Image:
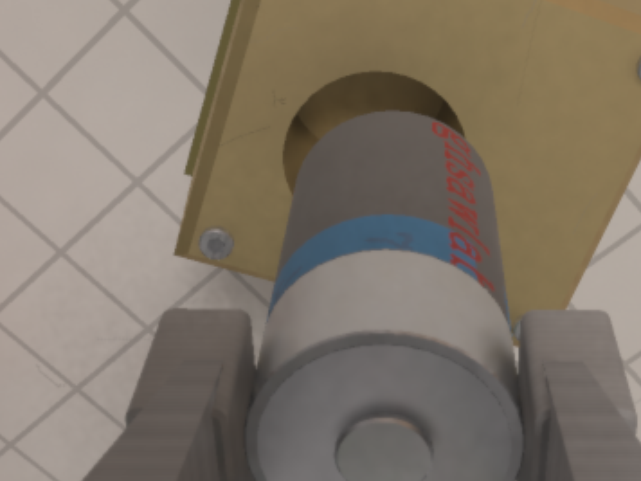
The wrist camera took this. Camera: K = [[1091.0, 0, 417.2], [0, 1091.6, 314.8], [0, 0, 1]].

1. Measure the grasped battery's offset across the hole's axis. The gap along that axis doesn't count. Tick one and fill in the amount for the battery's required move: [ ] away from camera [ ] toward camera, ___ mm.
Away from camera, 1.9 mm
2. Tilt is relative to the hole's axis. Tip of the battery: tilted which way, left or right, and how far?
4° to the right
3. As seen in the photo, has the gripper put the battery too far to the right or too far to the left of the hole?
It has put it too far to the right.
